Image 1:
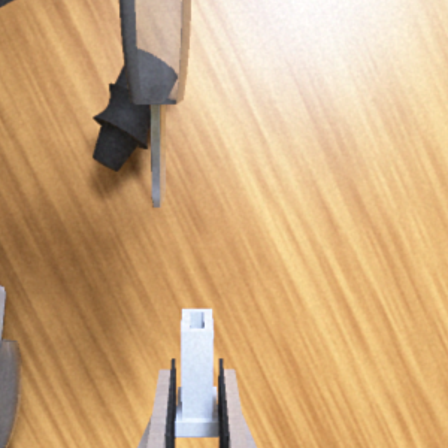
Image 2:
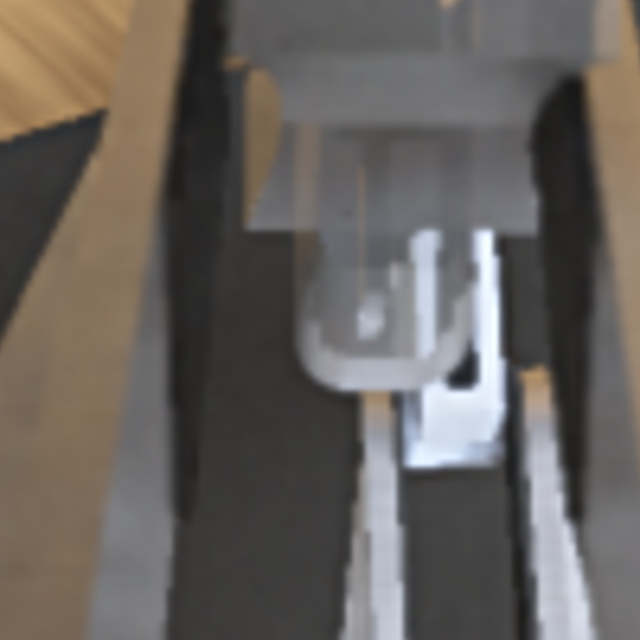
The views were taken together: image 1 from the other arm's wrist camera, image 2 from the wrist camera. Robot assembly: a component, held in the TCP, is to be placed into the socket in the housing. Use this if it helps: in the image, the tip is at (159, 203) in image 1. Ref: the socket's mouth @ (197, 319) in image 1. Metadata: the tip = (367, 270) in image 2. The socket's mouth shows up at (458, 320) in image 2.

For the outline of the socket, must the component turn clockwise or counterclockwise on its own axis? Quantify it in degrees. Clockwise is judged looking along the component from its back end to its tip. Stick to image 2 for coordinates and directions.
3° counterclockwise
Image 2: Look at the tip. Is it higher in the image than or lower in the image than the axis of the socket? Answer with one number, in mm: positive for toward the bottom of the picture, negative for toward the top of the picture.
0.6
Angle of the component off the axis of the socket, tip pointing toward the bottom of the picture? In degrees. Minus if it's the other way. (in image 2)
-1
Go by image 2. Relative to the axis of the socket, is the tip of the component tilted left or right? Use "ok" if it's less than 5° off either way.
ok
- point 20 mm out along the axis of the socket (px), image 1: (197, 236)
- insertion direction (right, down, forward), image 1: [0.00, 0.91, 0.41]
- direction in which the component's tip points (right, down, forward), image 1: [-0.02, 0.91, 0.42]
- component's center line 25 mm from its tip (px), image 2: (376, 212)
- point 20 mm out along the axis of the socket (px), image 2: (467, 280)
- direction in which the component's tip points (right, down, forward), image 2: [-0.06, 0.29, 0.95]
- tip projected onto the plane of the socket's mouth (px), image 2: (364, 326)
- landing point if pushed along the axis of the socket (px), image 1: (161, 319)
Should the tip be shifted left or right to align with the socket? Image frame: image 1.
right
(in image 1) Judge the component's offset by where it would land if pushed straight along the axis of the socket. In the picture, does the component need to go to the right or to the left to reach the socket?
It needs to go to the right.
